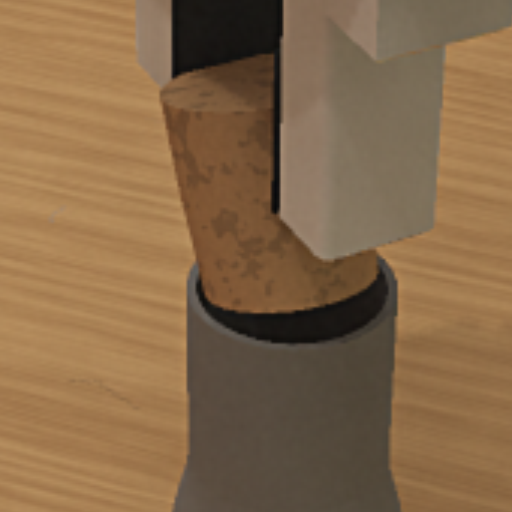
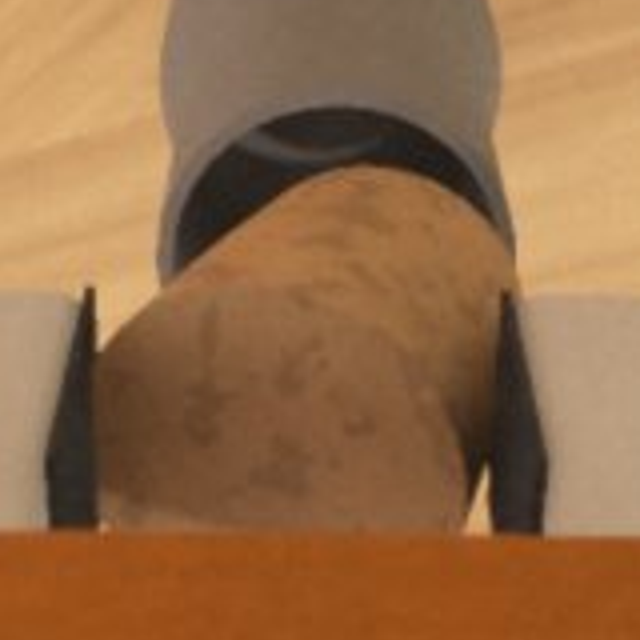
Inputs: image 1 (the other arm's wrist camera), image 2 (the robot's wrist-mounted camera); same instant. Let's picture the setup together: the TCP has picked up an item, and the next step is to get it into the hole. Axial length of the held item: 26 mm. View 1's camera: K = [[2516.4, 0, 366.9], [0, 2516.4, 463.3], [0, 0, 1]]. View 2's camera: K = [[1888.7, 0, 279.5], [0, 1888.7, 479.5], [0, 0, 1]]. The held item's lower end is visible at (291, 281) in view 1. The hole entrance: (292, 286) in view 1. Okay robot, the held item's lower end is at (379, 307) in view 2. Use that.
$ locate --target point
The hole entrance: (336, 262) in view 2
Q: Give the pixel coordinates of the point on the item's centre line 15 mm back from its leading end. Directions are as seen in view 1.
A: (276, 167)
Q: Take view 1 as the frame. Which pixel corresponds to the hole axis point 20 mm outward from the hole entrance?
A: (295, 154)
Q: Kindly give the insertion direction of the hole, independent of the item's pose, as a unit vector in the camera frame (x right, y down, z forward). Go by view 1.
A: [-0.04, 0.77, 0.64]
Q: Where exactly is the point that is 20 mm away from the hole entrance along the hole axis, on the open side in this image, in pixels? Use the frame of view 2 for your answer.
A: (339, 385)
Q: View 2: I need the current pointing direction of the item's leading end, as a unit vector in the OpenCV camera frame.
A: [0.32, -0.48, 0.82]
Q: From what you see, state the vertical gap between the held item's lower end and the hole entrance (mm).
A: 4
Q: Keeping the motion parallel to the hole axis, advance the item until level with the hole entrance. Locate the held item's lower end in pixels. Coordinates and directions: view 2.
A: (378, 287)
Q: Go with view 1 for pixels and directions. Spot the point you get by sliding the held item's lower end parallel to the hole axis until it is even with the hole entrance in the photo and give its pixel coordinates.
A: (290, 303)
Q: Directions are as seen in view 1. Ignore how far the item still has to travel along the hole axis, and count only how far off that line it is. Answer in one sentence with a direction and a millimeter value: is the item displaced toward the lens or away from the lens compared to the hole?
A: It is displaced 4 mm toward the lens.
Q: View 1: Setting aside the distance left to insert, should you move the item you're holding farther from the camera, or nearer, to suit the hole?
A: Farther
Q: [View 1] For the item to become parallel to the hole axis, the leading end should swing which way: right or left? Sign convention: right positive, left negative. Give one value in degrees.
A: -8
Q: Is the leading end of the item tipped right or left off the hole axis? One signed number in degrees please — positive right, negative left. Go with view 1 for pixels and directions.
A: +8
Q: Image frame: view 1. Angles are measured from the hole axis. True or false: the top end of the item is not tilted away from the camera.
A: False
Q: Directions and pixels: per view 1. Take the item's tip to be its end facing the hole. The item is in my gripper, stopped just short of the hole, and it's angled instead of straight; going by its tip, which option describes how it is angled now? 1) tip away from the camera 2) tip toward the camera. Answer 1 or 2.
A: 2
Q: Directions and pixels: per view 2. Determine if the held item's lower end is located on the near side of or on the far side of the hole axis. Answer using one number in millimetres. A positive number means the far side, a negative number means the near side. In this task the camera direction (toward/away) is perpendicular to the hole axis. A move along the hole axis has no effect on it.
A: +2
